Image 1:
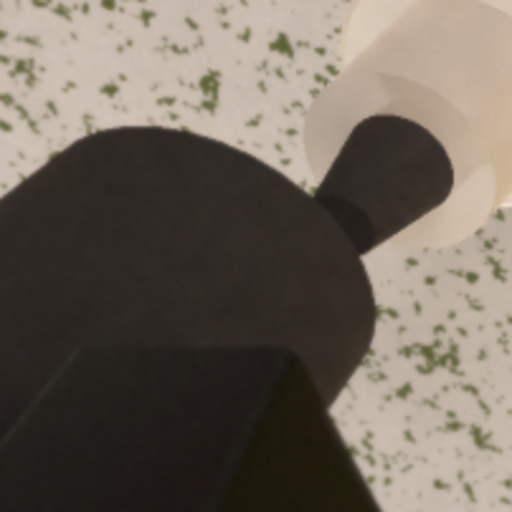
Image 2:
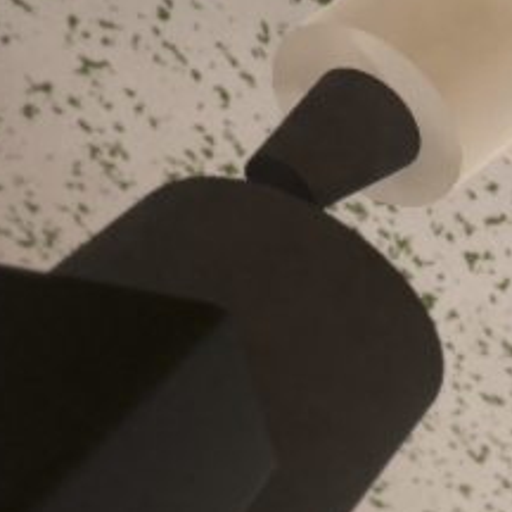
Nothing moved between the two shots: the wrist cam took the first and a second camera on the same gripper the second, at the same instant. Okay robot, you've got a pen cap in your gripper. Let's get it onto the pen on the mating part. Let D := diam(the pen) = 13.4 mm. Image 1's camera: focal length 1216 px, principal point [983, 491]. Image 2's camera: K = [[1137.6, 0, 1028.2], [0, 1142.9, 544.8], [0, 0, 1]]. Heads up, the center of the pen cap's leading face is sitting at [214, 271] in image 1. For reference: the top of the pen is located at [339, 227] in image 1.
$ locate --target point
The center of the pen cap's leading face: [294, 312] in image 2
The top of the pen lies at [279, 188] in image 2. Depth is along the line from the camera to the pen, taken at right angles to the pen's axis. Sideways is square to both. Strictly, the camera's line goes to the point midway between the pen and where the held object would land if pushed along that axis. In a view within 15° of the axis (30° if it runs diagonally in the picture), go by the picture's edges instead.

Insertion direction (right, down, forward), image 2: [0.15, -0.69, 0.71]
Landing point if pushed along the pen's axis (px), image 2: [323, 286]
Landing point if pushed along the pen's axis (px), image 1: [240, 247]
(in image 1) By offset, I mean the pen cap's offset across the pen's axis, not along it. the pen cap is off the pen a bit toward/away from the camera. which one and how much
away, 5.9 mm
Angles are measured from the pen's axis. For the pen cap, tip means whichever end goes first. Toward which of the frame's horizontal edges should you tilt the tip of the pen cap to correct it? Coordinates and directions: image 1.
Toward the bottom edge
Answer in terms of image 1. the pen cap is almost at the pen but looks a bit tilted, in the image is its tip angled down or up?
its tip is angled up.
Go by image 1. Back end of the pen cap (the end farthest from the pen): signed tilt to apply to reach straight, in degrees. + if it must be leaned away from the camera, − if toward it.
-2.0°
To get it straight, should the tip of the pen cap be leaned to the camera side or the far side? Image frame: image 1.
Lean it 2.0° to the far side.
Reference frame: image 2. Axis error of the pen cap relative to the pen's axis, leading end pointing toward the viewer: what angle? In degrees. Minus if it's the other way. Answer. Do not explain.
-2.2
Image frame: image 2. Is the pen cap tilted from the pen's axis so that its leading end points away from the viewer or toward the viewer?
Away
